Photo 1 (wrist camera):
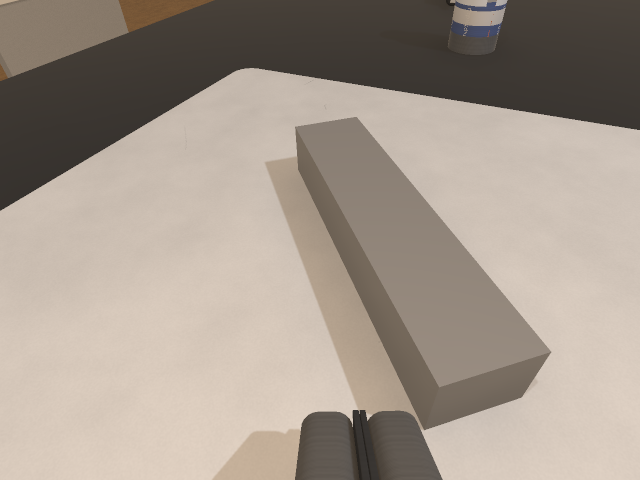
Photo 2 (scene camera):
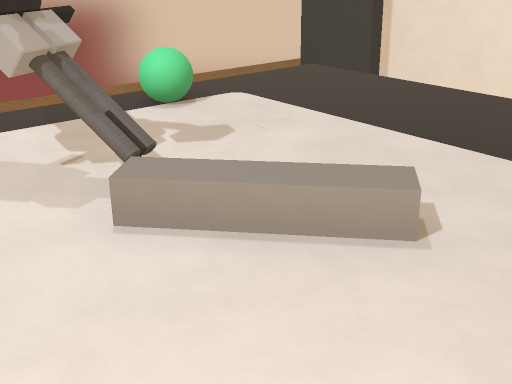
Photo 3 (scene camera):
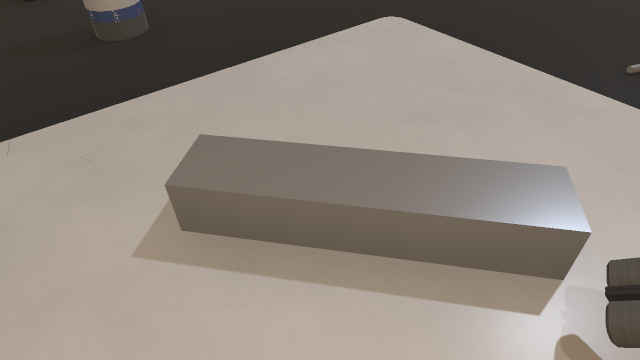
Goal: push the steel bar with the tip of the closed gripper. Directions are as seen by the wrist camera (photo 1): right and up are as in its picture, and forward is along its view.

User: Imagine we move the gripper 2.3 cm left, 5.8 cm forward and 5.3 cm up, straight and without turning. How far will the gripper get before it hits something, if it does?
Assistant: All the way

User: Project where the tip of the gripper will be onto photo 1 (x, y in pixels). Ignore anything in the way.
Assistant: [289, 228]
